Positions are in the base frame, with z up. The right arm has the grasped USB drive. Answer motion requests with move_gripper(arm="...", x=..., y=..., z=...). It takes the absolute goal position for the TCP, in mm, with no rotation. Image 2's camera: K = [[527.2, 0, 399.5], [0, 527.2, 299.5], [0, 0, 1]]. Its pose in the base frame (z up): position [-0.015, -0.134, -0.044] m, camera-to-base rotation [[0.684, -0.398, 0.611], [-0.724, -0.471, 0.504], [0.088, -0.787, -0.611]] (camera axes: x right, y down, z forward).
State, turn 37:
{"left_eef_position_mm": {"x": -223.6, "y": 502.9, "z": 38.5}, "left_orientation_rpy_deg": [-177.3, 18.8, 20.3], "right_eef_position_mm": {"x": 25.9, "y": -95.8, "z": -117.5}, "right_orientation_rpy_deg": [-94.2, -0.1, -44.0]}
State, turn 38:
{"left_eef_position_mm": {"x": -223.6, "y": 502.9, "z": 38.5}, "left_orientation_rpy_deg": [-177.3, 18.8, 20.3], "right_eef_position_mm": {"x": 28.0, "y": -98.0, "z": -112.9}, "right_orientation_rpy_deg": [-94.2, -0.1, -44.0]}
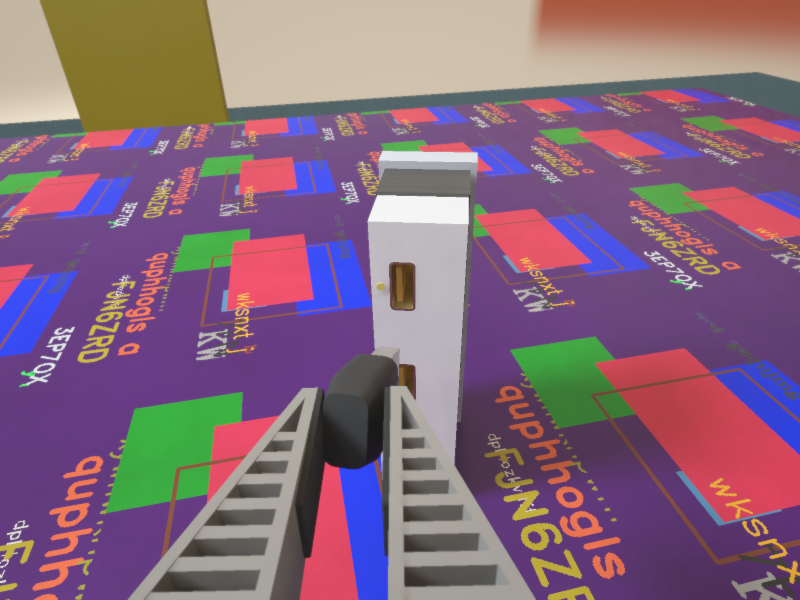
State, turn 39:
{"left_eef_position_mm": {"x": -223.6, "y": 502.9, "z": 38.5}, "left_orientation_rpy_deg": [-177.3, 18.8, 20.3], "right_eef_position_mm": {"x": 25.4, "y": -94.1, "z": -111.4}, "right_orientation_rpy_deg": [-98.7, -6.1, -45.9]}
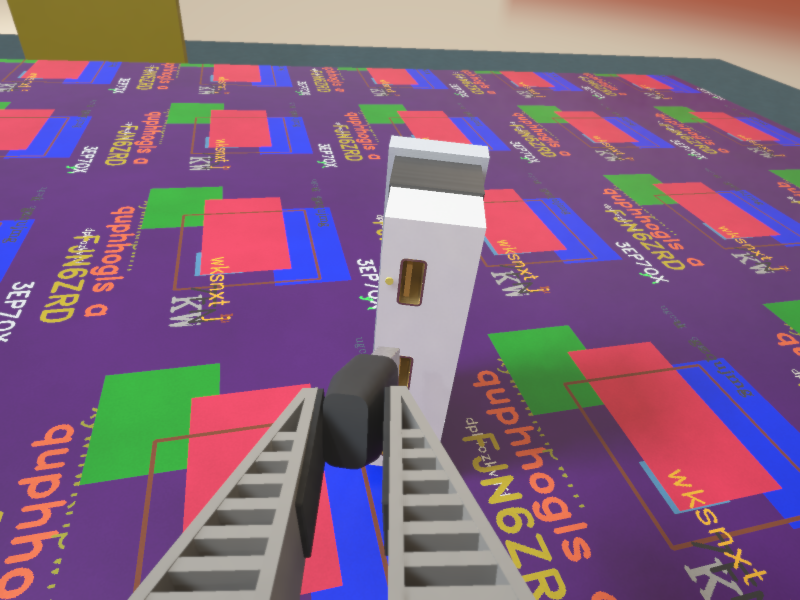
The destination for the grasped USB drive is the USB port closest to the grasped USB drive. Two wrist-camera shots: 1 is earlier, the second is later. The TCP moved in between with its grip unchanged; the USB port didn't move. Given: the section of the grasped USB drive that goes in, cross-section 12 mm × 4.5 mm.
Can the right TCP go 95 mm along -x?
move_gripper(arm="right", x=-69.6, y=-94.1, z=-111.4)
